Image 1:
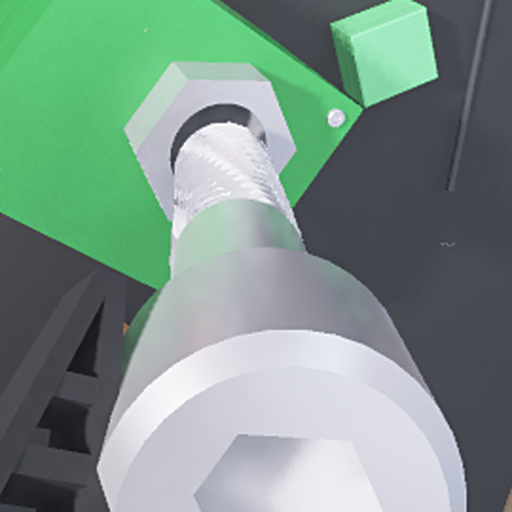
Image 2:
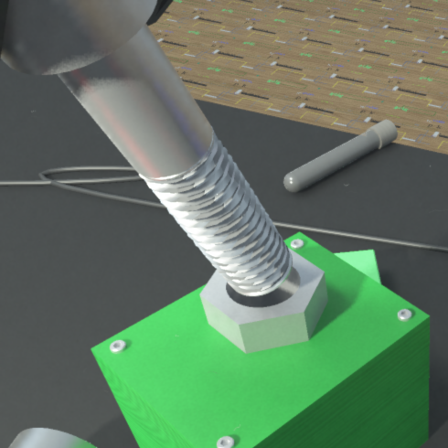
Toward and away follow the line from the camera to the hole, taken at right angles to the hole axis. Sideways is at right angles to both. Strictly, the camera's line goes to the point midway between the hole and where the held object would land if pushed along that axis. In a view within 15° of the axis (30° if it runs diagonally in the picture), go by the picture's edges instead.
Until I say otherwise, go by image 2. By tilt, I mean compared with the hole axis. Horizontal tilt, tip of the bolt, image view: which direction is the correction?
Left
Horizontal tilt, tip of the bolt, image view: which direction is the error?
Right
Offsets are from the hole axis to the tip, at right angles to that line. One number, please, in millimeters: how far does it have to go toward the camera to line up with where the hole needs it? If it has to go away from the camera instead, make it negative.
-2 mm
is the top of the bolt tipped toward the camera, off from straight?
yes
